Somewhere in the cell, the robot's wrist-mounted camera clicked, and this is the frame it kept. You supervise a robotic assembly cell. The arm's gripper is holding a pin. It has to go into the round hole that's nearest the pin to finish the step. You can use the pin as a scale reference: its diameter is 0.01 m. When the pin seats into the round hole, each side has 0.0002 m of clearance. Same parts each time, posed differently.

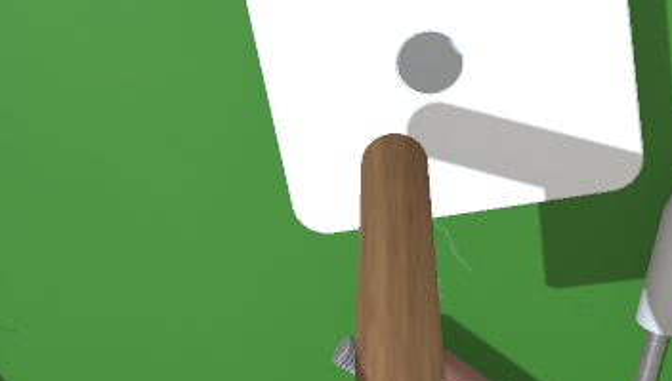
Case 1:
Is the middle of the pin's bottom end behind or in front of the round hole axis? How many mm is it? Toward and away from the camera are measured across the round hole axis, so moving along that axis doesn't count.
10 mm behind

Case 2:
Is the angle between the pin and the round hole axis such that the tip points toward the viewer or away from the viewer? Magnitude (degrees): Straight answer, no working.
2 degrees toward

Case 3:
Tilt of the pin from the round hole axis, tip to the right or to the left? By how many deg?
1 degree left

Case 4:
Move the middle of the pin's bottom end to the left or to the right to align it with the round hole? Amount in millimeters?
6 mm right
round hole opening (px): (430, 64)
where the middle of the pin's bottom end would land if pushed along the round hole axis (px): (395, 122)
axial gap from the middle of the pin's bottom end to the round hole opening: 15 mm

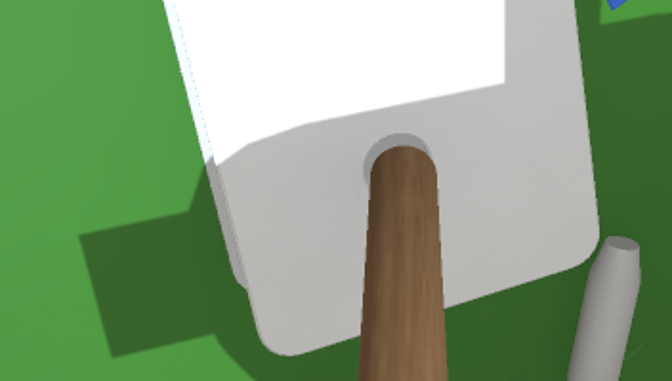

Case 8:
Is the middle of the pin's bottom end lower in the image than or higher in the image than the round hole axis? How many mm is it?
0 mm

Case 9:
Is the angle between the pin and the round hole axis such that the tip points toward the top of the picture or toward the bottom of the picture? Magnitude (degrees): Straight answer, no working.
1 degree up

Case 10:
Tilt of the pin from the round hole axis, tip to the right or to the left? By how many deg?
18 degrees right

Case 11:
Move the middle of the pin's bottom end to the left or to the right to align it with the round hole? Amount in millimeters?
0 mm
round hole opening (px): (397, 167)
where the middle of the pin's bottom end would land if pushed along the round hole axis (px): (398, 166)
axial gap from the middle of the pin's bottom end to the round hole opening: 3 mm

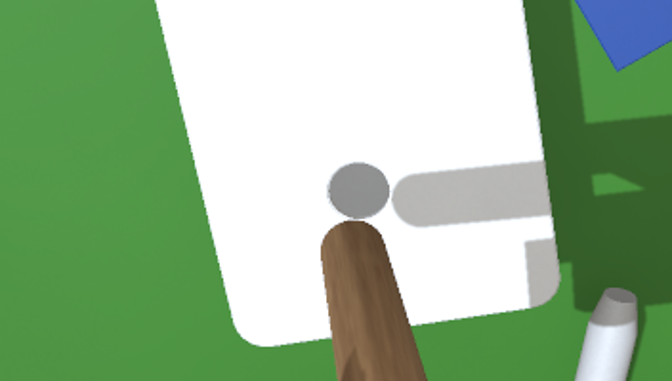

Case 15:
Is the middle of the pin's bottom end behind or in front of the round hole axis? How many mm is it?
0 mm

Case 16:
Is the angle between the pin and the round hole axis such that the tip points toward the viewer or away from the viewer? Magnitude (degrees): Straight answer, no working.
8 degrees away

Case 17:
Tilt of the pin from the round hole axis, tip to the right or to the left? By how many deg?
6 degrees left

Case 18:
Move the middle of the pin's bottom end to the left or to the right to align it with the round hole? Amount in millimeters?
0 mm
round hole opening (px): (359, 192)
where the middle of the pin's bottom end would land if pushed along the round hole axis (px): (359, 191)
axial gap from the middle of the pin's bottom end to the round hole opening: 24 mm

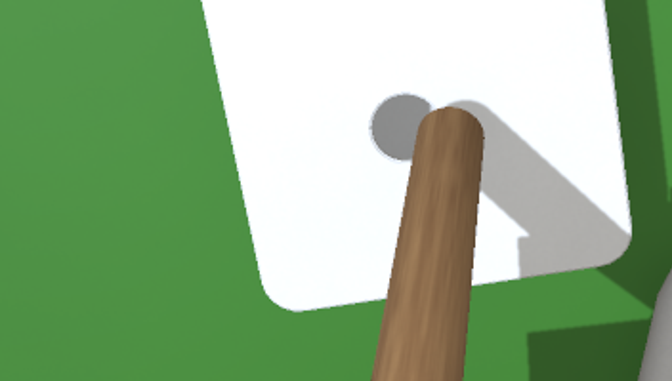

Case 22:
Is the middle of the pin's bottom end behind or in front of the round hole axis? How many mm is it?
0 mm

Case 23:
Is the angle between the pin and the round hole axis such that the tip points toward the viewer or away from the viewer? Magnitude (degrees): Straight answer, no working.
13 degrees toward

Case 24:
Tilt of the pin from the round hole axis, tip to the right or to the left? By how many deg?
5 degrees right

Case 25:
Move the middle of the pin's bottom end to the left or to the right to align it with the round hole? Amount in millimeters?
7 mm left
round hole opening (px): (406, 128)
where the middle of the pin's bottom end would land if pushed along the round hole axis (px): (450, 126)
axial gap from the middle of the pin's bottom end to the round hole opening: 4 mm

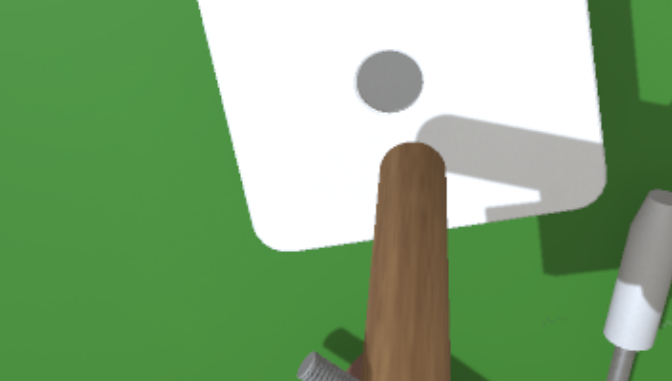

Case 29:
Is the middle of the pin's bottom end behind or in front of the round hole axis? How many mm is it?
9 mm behind

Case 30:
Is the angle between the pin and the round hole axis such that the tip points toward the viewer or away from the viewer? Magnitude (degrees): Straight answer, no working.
0 degrees

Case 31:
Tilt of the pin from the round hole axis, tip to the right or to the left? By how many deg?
1 degree right

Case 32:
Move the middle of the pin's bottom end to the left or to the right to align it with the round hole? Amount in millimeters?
4 mm left
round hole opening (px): (390, 83)
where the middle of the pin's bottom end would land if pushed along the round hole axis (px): (412, 137)
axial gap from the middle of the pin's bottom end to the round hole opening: 12 mm

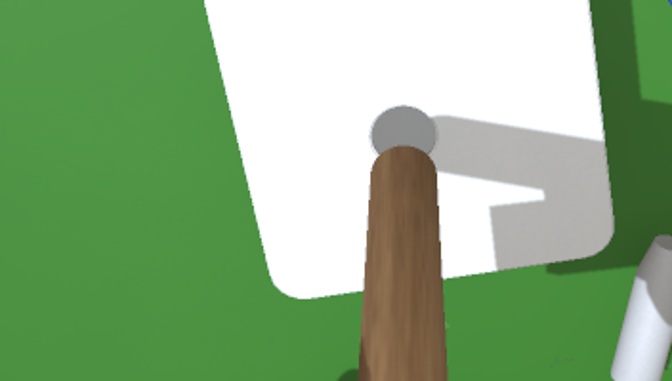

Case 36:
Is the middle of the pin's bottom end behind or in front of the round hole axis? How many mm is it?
0 mm

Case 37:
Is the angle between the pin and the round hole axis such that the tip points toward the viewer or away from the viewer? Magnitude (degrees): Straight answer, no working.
0 degrees

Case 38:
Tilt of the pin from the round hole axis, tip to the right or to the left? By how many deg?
0 degrees

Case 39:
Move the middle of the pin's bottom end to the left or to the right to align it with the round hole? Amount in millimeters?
0 mm
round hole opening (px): (403, 137)
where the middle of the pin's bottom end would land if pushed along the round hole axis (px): (403, 137)
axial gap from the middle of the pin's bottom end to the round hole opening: 14 mm

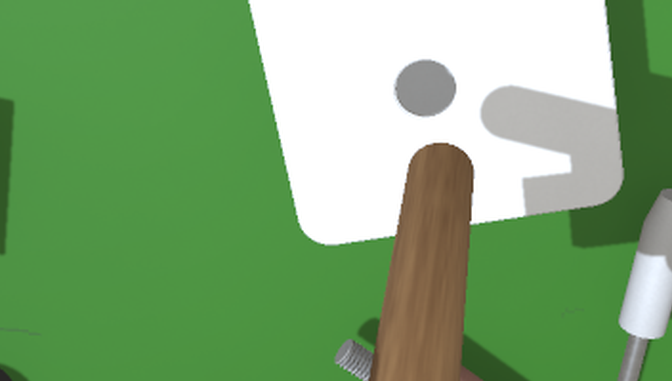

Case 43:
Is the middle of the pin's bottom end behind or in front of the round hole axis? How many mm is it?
2 mm behind

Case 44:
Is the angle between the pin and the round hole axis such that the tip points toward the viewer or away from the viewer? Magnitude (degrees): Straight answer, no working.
0 degrees

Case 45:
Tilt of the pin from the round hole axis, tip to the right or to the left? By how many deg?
5 degrees right

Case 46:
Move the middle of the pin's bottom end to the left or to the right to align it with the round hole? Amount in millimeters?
2 mm left
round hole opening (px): (426, 89)
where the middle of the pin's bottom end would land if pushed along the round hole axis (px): (436, 99)
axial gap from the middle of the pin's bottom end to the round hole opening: 29 mm

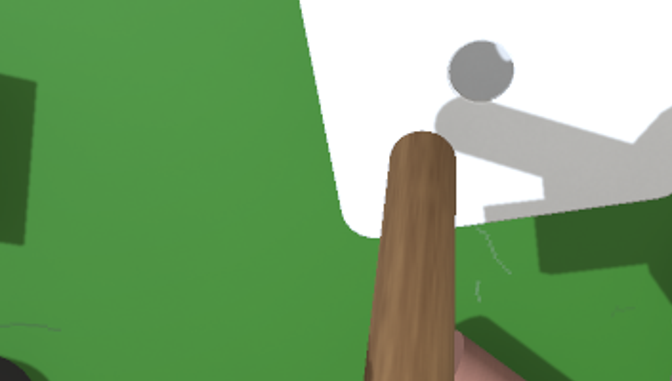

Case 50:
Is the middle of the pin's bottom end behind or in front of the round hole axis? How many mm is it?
6 mm behind

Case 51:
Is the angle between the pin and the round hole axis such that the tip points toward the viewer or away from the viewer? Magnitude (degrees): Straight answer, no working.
2 degrees toward

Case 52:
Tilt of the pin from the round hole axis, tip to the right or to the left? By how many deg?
2 degrees right

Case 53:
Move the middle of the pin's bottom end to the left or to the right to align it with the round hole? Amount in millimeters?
10 mm right
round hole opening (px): (481, 72)
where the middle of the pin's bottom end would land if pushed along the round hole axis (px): (421, 115)
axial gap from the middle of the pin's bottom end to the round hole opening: 17 mm
